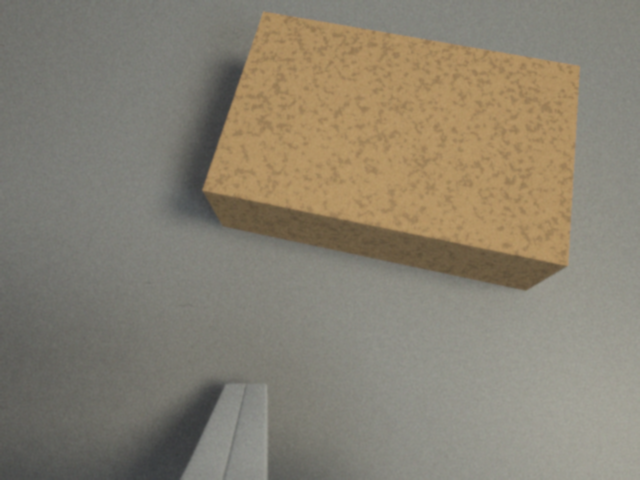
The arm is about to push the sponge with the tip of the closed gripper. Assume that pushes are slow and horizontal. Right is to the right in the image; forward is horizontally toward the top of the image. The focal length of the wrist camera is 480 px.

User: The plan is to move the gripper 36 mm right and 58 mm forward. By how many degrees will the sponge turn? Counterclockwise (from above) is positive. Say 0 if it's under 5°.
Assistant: 0
